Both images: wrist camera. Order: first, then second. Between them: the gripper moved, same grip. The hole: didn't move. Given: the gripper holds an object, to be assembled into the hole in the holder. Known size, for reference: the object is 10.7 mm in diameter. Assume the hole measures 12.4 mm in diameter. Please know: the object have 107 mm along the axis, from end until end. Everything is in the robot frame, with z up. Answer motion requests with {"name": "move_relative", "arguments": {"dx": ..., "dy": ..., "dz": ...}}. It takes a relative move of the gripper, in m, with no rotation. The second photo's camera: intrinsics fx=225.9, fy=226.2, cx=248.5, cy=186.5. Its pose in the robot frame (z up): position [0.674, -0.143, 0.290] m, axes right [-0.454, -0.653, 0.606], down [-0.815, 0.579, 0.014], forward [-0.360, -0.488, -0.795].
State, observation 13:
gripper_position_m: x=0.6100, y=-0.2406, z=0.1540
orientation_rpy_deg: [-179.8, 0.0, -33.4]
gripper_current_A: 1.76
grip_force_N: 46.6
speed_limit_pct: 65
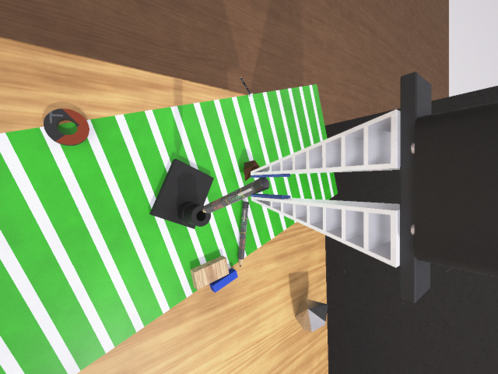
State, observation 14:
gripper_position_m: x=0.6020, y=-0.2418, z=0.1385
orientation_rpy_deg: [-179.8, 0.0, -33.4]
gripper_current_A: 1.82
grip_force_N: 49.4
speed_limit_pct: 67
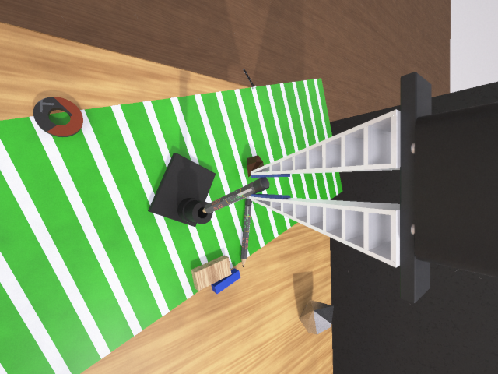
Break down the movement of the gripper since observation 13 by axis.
x=-0.0080, y=-0.0012, z=-0.0155

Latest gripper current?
1.82 A
